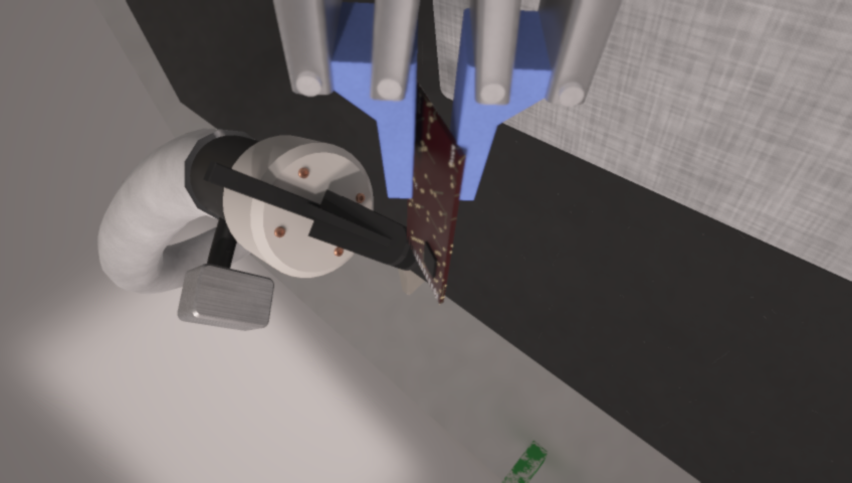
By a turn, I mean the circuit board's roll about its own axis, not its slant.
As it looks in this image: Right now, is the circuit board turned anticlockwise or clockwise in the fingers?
anticlockwise
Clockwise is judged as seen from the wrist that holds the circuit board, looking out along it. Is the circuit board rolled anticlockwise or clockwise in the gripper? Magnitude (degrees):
anticlockwise, 24 degrees
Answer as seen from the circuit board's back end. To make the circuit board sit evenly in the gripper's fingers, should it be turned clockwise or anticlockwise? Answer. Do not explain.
clockwise
